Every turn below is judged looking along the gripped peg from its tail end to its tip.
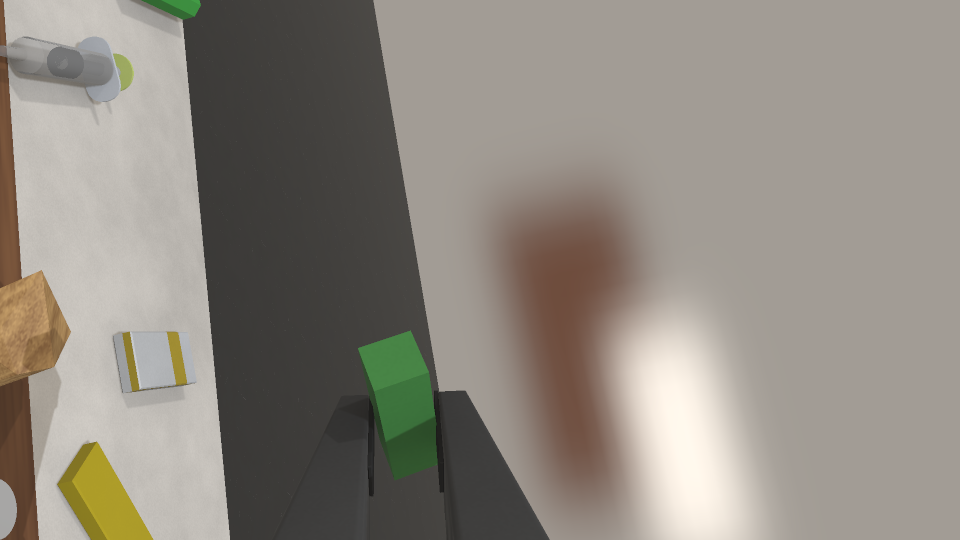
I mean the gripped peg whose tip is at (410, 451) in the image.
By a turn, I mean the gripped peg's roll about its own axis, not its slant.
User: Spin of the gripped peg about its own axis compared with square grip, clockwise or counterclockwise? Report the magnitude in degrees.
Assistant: counterclockwise, 17 deg
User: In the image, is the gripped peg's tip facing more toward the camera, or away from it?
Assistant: away
